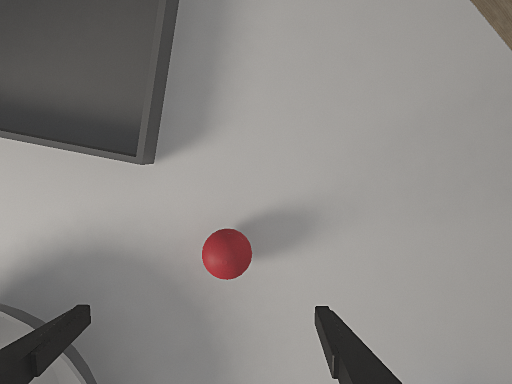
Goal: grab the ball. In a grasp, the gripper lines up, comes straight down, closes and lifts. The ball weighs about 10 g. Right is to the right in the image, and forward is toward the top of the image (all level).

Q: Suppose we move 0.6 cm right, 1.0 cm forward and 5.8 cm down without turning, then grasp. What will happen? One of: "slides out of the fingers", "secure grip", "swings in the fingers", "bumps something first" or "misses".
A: secure grip

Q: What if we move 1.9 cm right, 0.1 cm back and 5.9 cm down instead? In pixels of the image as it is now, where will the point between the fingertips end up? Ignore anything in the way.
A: (249, 268)

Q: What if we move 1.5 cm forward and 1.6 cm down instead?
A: (207, 269)

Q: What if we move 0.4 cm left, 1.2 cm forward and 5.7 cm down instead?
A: (210, 250)
